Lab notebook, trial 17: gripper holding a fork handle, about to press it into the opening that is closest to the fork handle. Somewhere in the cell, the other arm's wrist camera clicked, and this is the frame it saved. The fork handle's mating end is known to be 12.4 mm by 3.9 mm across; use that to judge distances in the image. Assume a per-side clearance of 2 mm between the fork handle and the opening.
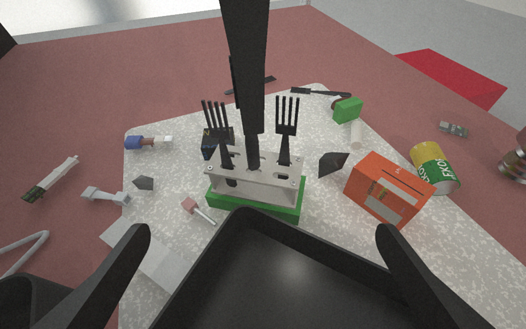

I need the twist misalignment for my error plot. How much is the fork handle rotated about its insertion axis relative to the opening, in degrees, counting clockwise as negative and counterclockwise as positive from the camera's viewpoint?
32.8°
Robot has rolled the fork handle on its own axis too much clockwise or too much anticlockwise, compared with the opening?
anticlockwise
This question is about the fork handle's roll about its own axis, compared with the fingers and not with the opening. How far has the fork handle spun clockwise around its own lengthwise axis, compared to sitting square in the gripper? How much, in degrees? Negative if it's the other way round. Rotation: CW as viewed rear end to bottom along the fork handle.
-10.4
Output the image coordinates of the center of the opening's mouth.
(253, 171)
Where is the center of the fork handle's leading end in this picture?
(254, 169)
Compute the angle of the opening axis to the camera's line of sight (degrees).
39.5
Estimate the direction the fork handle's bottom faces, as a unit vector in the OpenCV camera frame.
[0.03, 0.65, 0.76]
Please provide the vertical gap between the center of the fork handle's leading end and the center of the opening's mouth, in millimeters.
2.6
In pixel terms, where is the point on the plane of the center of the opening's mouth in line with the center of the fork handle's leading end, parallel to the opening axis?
(254, 171)
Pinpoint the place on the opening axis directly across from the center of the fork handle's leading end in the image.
(253, 169)
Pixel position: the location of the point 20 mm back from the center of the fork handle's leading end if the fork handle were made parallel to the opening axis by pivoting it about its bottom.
(253, 155)
